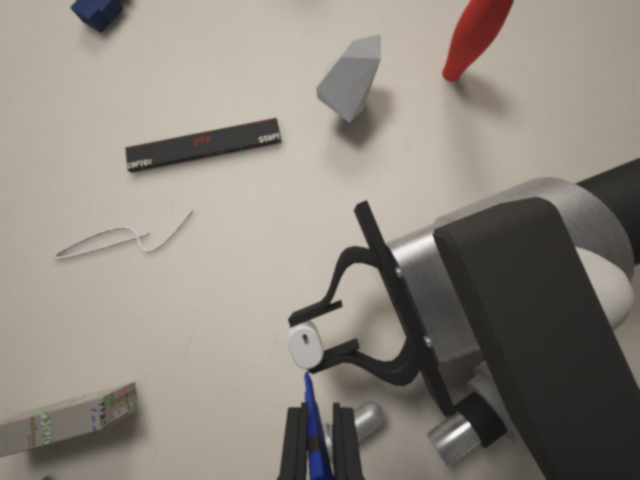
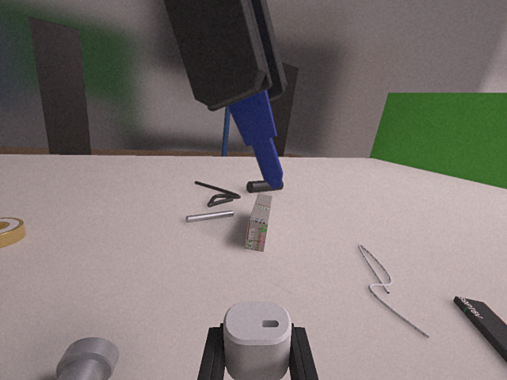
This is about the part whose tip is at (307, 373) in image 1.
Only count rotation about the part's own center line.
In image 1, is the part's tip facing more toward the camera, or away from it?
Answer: Away

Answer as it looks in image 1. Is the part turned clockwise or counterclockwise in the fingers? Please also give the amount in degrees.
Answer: Counterclockwise, 21°

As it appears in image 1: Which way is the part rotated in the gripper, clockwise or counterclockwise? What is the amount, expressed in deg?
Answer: Counterclockwise, 21°

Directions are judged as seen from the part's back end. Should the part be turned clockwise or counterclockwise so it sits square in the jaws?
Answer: Clockwise
